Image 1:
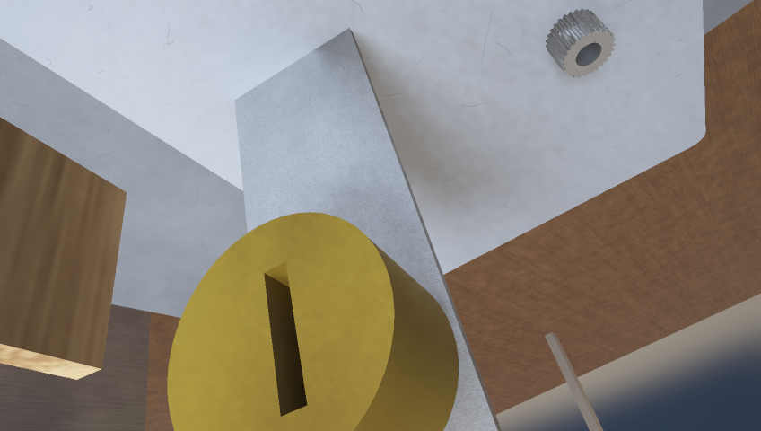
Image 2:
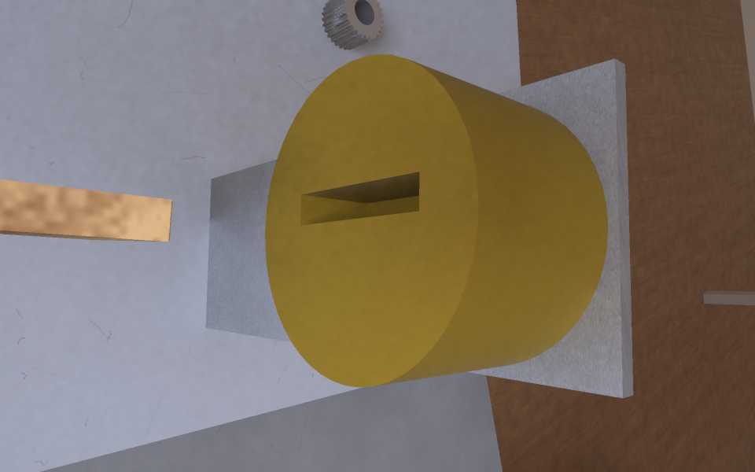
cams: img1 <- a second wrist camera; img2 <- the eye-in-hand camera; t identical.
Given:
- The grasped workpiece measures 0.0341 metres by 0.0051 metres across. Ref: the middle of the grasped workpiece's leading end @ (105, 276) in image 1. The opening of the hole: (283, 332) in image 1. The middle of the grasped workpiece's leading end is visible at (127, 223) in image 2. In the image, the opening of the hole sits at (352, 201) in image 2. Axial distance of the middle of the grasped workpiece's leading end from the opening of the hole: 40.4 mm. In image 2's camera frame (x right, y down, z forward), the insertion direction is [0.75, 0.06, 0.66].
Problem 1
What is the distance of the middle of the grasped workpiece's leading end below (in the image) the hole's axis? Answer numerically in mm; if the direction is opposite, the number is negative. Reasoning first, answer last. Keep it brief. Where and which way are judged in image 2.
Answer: Leading end at (127, 223), hole at (352, 201)
Gap along the axis ≈ 40.4 mm
Pushed straight in, it lands at (347, 239)
Its miss has a component of 38.1 px toward the bottom of the picture
Scale that way ≈ 5.2 px/mm
Offset = 38.1 / 5.2 = 7.3 mm
Final answer: 7.3
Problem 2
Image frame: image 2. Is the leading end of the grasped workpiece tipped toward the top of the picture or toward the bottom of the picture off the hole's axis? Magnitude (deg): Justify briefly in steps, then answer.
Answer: Leading end at (127, 223)
10 mm back along its center line: (47, 216)
If it were straight, that would be at (47, 217)
The difference has a component of 0.9 px toward the top of the picture
At about 7.55 px/mm, that's 0.9 / 7.55 = 0.1 mm
Its rear end leans asin(0.1 / 10) = 1° that way, so its leading end points toward the bottom of the picture
Final answer: 1° down
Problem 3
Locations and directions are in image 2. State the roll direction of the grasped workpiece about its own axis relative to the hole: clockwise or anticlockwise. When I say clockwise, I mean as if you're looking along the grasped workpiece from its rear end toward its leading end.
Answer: Clockwise
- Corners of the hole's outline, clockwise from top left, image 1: (263, 272), (285, 261), (307, 405), (280, 416)
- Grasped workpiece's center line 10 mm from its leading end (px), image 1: (49, 252)
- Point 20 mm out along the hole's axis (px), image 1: (222, 304)
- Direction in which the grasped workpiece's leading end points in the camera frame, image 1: [0.43, 0.46, 0.78]
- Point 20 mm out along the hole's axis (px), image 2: (259, 189)
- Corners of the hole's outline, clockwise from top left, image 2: (301, 194), (419, 171), (419, 211), (300, 225)
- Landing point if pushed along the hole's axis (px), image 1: (257, 338)
